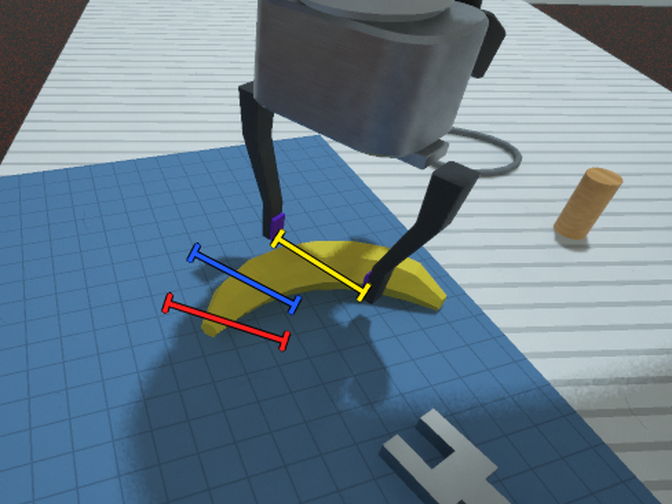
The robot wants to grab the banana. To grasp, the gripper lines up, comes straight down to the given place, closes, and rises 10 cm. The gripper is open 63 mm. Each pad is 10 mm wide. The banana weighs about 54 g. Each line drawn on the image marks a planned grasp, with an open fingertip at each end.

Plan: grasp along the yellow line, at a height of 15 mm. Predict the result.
It slips out of the fingers as they lift.
